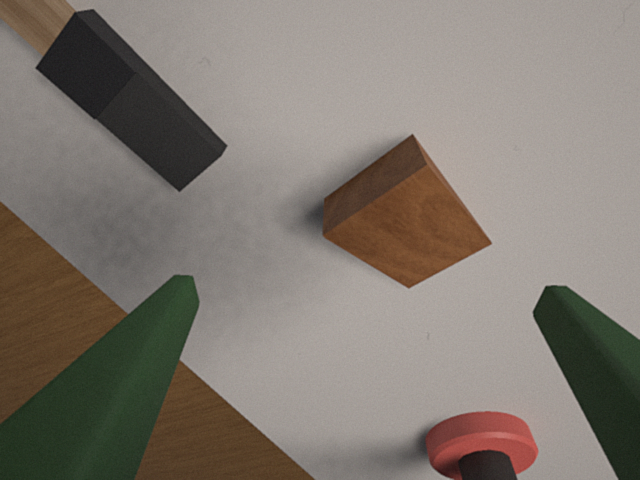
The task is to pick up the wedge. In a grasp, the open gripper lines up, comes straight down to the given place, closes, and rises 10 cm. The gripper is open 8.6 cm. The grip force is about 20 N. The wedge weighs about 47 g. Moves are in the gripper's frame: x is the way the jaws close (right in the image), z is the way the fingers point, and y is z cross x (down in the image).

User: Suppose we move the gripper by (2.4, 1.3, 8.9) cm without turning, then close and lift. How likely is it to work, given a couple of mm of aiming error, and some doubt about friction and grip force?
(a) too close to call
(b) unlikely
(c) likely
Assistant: b
